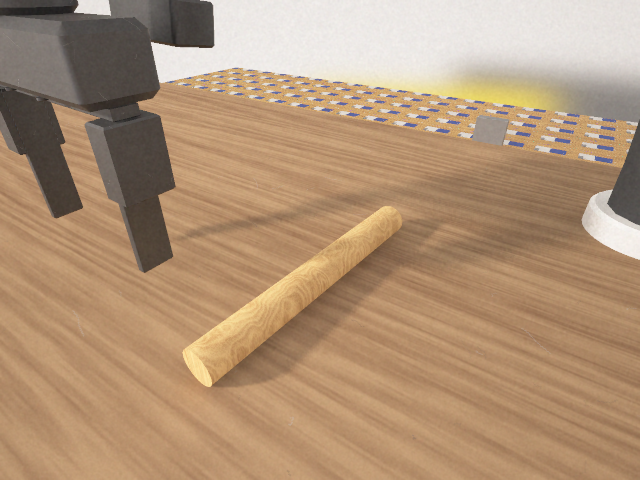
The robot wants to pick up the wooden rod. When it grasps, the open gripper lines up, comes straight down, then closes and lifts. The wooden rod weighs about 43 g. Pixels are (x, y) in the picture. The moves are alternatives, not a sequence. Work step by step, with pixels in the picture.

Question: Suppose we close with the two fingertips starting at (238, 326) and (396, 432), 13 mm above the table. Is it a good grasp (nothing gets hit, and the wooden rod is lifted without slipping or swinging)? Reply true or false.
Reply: Way in: a finger hits the wooden rod at (223, 324).
Answer: false

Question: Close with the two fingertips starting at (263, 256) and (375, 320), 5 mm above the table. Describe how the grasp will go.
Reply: Way in: clear.
The fingers overlap it by 17 mm from their tips.
Width at the pads: 22 mm
Once gripped, the pads press on it head-on.
Weight: about 43 g
Center of mass: (316, 275), 3 mm horizontally from the middle of where it's gripped
The pads can hold that.
Answer: It's held firmly, and lifts cleanly.
